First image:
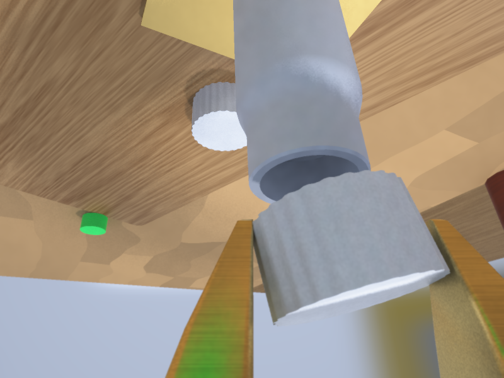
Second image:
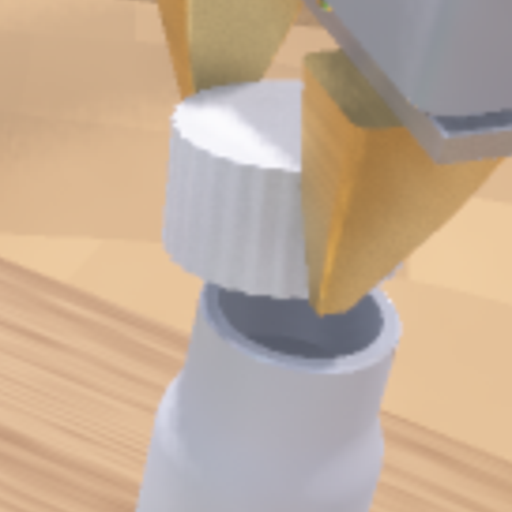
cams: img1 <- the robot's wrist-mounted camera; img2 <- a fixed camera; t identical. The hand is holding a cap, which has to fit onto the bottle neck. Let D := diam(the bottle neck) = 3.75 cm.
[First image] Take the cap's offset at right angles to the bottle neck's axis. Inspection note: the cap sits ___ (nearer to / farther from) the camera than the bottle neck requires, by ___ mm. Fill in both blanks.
Nearer to, 4.9 mm
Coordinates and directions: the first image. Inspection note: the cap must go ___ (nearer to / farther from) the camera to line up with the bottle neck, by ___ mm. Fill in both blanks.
Farther from, 4.9 mm
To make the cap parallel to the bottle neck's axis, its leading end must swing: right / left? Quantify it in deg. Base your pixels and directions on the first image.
Right, 11°
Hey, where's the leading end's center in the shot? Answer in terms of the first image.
[325, 214]
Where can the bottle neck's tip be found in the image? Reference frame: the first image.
[308, 182]
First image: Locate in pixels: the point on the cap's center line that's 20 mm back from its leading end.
[352, 284]
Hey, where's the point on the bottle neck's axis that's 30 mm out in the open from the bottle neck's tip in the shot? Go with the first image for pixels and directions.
[322, 279]
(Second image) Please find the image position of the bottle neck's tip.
[300, 308]
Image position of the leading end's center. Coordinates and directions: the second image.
[282, 247]
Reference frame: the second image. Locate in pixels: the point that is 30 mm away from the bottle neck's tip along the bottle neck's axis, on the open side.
[333, 174]
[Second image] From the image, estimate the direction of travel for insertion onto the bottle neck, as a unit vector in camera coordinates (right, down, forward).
[-0.07, 0.76, 0.64]
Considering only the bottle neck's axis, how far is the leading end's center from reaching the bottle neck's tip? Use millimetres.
13.3 mm
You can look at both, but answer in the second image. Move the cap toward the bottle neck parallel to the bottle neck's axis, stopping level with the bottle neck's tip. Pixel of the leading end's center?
[268, 305]
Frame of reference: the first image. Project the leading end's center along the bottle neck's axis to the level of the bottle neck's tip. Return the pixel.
[319, 173]
